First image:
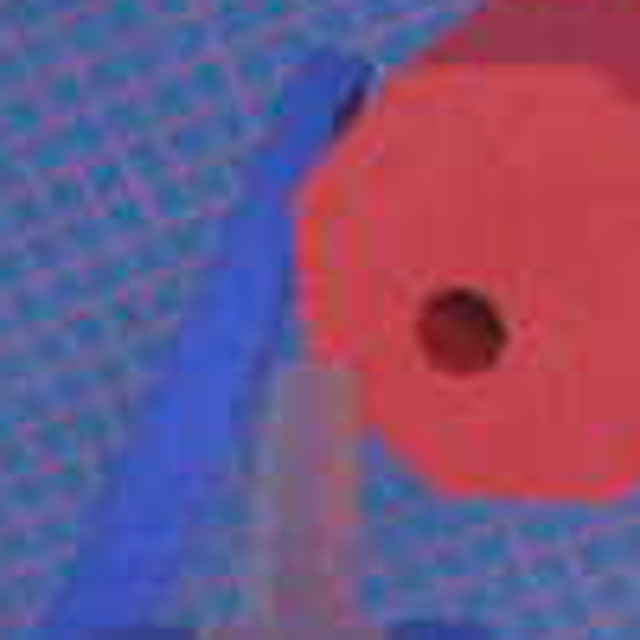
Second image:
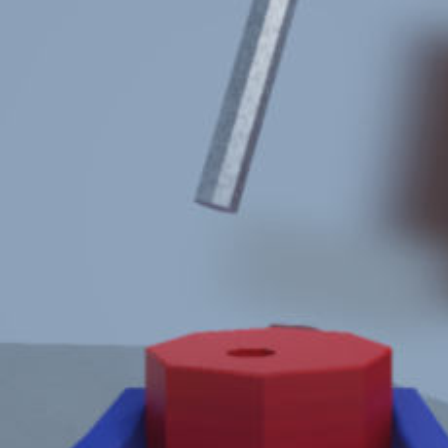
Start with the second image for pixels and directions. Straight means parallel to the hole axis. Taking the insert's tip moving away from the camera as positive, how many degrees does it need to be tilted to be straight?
8°
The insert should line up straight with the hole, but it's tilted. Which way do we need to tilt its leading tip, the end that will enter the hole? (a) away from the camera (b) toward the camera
a
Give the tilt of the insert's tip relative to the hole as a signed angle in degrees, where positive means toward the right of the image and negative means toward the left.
-16°
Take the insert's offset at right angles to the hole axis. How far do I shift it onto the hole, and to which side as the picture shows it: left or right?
6 mm to the right
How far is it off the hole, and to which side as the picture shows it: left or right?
6 mm to the left
